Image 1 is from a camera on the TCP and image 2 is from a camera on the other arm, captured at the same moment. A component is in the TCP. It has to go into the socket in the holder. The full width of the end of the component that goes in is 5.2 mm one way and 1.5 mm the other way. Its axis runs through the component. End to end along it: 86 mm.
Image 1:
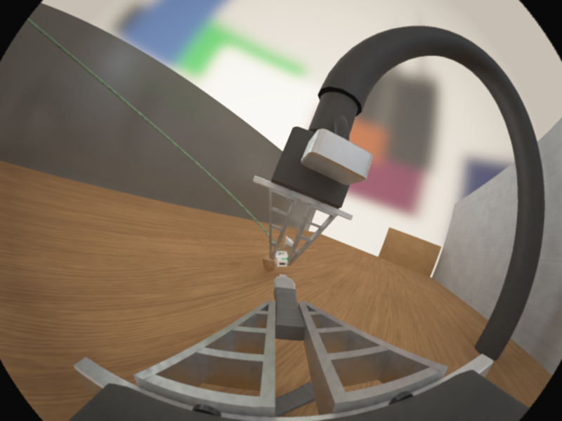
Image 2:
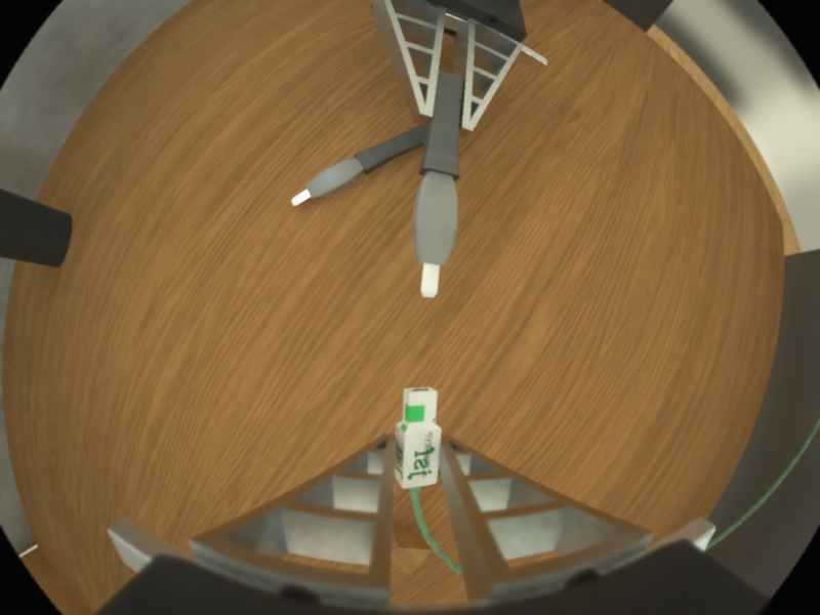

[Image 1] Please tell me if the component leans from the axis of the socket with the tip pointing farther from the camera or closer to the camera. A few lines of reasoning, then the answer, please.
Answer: If it were straight, the component would be seen about 21° from end-on
It's seen about 16° from end-on
Its tail end leans 21 - 16 = 5° closer to the camera, so its tip points farther from the camera
Answer: farther

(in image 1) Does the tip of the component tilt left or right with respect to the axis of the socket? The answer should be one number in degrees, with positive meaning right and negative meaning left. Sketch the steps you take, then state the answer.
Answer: Tip at [282, 275]
50 mm back along its center line: [285, 299]
If it were straight, that would be at [287, 306]
The difference has a component of 0.7 px left
At about 1.82 px/mm, that's 0.7 / 1.82 = 0.4 mm
Its tail end leans asin(0.4 / 50) = 0° that way
Answer: 0
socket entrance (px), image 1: [282, 263]
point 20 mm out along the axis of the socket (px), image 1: [283, 271]
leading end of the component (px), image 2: [427, 297]
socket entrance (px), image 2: [420, 389]
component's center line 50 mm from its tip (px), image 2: [441, 151]
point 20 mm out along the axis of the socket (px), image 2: [423, 326]
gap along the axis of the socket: 29.0 mm
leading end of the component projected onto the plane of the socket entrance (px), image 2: [423, 389]
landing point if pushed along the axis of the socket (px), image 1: [281, 264]
